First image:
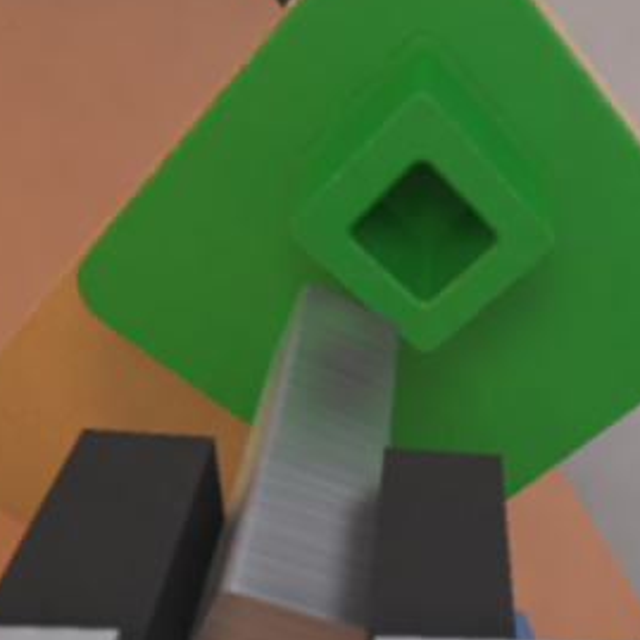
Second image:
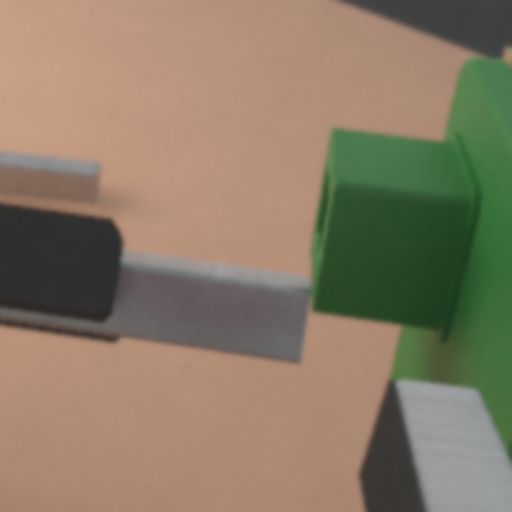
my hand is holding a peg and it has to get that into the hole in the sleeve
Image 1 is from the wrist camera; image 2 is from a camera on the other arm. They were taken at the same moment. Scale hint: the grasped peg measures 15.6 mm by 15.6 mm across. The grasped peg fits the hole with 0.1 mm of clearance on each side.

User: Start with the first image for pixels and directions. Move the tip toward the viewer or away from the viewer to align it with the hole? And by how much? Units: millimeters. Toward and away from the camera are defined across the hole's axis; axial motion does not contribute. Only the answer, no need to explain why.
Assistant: toward, 20 mm
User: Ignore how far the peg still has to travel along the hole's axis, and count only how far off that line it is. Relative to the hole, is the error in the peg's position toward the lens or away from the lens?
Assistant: Away from the lens
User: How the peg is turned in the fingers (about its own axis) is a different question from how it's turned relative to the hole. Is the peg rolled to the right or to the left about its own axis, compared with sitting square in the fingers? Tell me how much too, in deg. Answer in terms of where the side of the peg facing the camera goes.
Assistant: right, 22 degrees
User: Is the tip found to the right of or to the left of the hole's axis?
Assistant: left
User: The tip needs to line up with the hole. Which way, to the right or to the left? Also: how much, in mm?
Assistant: right, 11 mm
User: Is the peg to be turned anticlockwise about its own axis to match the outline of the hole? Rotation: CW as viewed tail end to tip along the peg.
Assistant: no
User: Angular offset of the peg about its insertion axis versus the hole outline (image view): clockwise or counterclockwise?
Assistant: counterclockwise
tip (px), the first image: (336, 343)
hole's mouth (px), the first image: (423, 238)
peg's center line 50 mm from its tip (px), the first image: (292, 568)
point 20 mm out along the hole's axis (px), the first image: (420, 303)
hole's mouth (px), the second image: (321, 217)
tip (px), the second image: (303, 318)
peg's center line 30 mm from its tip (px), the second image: (158, 297)
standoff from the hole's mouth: 0 mm
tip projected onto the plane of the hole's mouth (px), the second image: (304, 318)
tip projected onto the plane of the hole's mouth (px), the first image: (336, 342)
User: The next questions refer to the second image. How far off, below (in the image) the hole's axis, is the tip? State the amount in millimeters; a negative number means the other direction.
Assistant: +21
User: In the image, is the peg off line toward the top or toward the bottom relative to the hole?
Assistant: Toward the bottom
